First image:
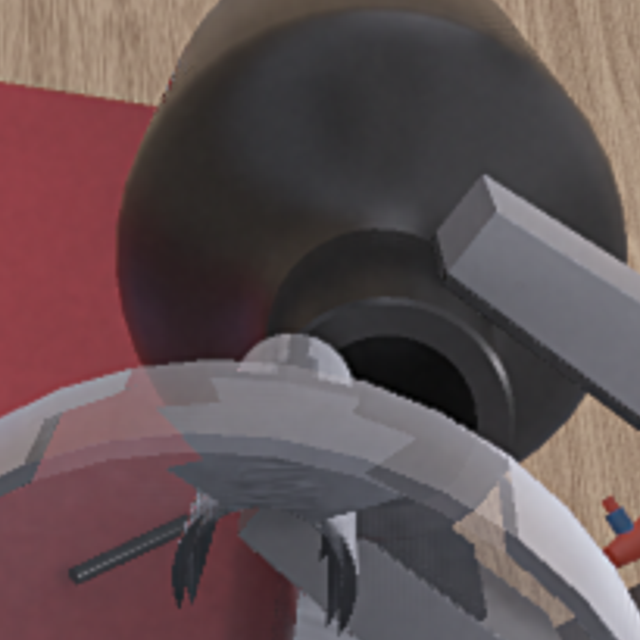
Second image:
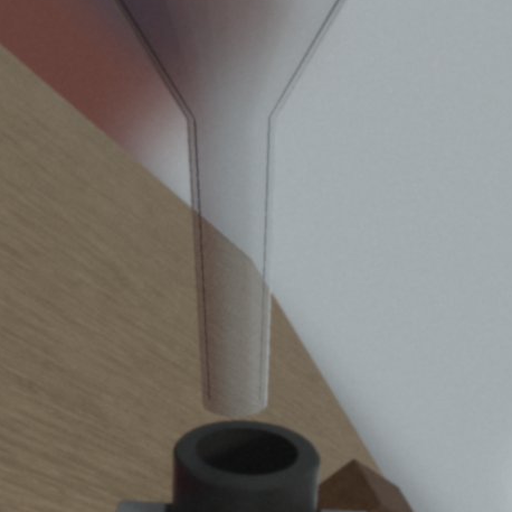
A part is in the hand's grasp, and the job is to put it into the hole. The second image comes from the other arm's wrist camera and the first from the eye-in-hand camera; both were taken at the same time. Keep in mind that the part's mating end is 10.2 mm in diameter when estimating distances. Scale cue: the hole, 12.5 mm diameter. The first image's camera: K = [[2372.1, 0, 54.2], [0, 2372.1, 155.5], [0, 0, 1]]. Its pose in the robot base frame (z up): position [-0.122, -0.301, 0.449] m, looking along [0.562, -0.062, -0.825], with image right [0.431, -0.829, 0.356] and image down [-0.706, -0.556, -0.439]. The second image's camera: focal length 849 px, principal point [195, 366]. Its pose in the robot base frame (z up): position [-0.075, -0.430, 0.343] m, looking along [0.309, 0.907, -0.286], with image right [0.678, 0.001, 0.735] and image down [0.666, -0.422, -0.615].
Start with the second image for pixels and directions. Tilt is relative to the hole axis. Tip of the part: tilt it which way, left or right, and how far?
3° to the left
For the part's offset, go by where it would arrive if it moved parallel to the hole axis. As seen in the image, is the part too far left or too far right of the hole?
Too far left
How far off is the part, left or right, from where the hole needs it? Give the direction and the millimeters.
1.8 mm left
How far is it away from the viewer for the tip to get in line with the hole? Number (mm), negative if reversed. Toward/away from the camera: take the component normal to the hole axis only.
-6.9
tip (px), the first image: [293, 390]
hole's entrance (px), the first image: [387, 421]
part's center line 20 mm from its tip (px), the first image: [278, 488]
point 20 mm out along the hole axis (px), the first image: [397, 509]
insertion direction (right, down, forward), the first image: [0.11, -0.16, 0.98]
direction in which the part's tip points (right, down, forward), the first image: [0.14, -0.20, 0.97]
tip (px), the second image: [234, 403]
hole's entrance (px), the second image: [246, 450]
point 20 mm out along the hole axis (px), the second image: [256, 290]
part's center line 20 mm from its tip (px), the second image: [233, 248]
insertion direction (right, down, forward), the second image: [-0.03, 0.93, 0.37]
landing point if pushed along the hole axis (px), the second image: [233, 424]
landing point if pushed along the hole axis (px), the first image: [293, 379]
